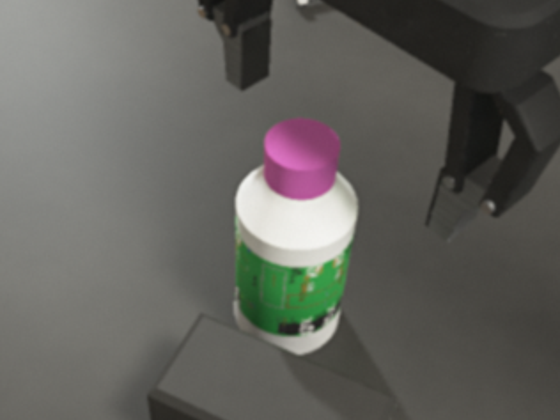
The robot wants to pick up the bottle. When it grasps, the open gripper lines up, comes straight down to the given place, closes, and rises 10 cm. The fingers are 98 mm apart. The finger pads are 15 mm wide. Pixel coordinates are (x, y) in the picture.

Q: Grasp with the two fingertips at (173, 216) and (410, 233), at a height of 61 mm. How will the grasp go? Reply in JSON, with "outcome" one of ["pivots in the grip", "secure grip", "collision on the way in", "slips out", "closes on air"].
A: {"outcome": "secure grip"}
